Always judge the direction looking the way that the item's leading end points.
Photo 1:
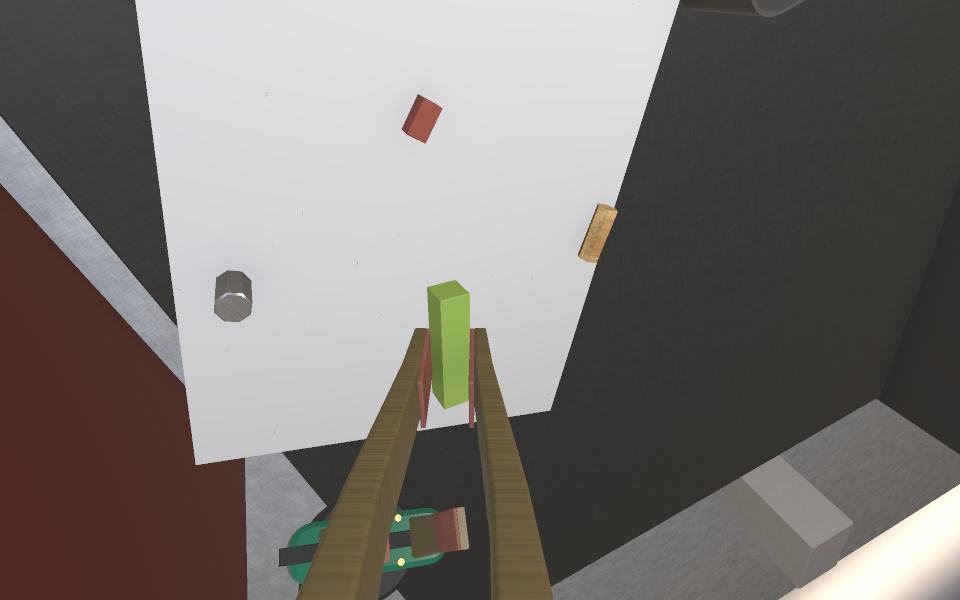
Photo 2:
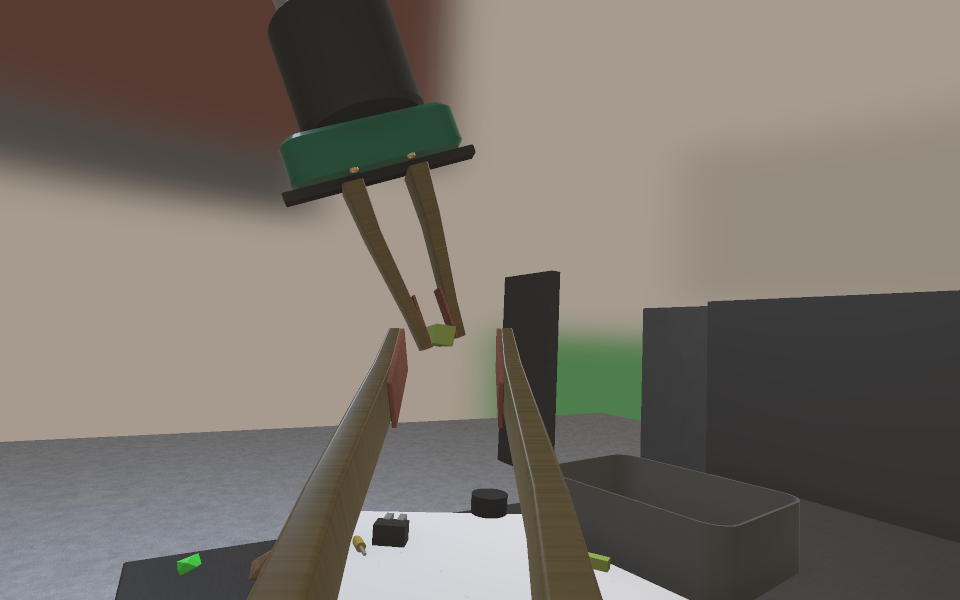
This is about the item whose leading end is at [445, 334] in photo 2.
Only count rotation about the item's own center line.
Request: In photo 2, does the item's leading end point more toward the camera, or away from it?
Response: toward
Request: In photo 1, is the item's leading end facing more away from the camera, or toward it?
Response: away
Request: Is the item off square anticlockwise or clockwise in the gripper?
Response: anticlockwise
